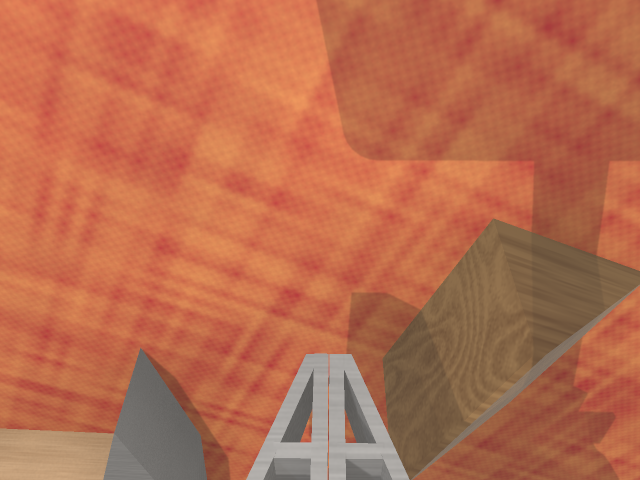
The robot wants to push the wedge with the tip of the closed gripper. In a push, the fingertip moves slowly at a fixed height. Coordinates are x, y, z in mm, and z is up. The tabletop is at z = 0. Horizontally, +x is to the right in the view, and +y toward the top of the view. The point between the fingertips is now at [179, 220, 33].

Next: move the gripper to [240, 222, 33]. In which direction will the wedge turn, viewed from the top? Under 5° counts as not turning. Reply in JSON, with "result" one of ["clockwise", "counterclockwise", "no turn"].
{"result": "clockwise"}

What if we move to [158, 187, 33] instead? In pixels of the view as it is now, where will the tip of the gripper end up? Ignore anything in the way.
[243, 450]

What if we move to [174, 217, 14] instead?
[308, 311]

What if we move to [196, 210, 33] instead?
[409, 401]

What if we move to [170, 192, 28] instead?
[292, 420]

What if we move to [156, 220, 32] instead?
[221, 365]

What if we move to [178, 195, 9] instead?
[327, 351]
